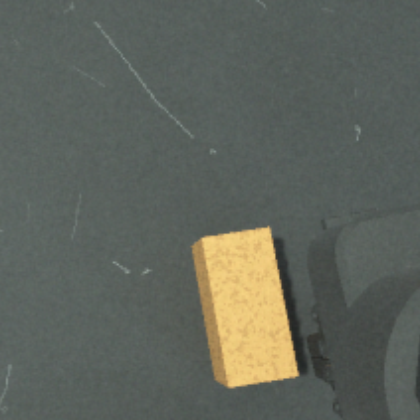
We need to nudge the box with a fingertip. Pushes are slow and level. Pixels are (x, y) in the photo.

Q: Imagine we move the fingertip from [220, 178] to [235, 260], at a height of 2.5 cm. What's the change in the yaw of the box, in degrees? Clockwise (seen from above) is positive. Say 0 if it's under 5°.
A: 0
